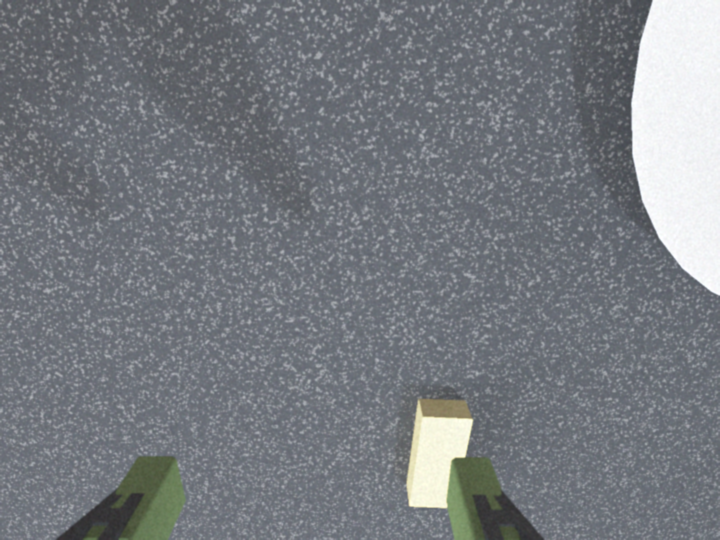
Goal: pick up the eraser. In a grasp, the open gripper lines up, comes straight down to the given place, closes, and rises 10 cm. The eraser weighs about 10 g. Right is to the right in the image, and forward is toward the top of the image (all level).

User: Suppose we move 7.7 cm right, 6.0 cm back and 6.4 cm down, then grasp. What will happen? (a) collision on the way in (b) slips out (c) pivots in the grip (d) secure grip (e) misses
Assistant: a

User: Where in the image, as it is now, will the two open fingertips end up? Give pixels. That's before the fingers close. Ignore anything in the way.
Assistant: [436, 451] and [574, 451]

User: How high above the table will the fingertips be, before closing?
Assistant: 0.6 cm

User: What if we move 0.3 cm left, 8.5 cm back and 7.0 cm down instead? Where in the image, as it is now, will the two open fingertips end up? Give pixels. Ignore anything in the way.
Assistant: [268, 480] and [397, 480]
